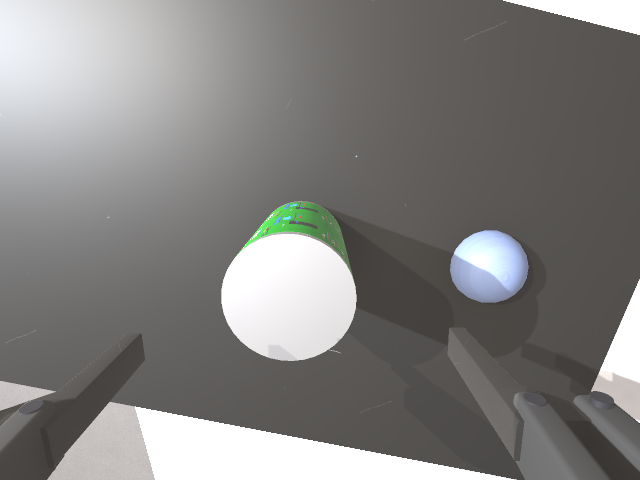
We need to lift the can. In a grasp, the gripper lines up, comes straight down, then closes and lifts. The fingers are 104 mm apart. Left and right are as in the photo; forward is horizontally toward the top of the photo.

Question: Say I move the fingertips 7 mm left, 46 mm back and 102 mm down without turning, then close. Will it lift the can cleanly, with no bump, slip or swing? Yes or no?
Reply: No
